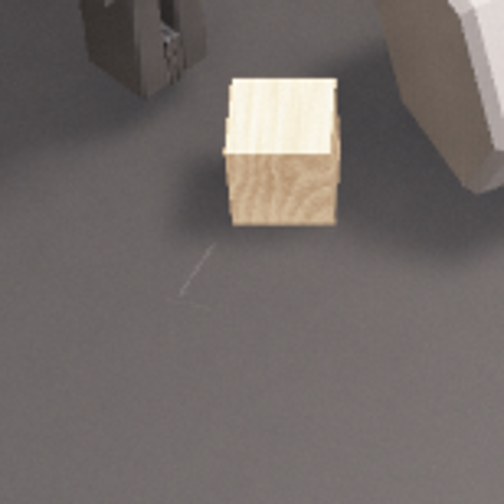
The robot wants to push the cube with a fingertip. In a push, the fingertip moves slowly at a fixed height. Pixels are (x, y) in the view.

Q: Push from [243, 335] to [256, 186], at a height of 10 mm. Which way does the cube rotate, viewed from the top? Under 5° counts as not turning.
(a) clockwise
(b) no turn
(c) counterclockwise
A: a
